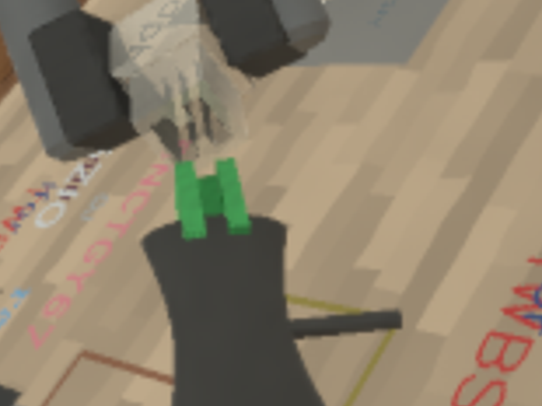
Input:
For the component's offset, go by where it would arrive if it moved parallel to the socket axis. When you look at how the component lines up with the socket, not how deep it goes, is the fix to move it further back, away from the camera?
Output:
No

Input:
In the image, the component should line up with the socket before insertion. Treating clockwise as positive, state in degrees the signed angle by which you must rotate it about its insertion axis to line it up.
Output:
-33°

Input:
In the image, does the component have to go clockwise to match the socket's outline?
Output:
No.
